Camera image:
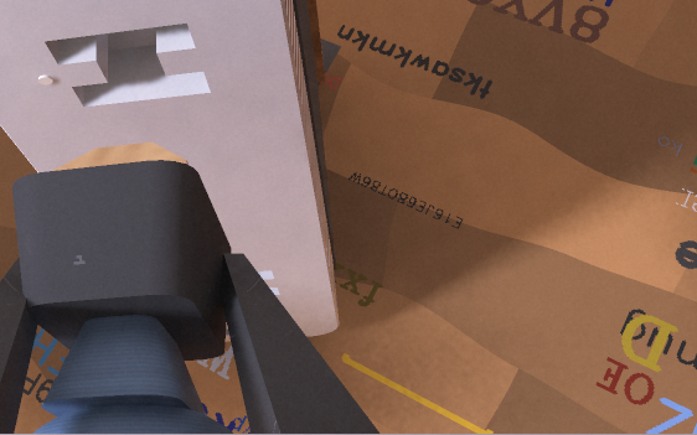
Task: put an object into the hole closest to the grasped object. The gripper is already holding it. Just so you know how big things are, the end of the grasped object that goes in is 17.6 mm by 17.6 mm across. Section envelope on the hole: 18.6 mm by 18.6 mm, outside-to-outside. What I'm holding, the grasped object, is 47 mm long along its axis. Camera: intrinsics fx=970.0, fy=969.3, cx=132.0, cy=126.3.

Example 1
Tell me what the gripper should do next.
It's lined up and straight, so guide it straight in.

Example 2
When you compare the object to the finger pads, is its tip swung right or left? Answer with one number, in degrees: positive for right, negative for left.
-1

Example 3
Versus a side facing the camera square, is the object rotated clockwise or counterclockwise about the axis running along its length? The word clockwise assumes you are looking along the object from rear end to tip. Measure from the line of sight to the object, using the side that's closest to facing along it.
Counterclockwise

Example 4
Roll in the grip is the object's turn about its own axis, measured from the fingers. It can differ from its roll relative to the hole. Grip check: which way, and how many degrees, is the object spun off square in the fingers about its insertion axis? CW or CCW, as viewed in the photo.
CCW 13°

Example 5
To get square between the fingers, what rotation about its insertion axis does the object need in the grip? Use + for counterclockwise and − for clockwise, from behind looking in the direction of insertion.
-13°

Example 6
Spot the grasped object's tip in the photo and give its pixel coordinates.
(130, 156)

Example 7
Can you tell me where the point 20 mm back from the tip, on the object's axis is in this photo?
(132, 308)

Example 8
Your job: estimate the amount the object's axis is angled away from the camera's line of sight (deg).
65

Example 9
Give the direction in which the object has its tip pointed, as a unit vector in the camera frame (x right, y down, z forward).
[-0.01, -0.90, 0.44]

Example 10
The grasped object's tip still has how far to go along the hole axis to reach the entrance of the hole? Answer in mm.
13 mm

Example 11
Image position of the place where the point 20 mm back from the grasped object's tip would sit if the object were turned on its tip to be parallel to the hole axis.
(130, 308)

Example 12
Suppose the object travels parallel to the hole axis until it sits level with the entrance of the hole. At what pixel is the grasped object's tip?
(129, 68)
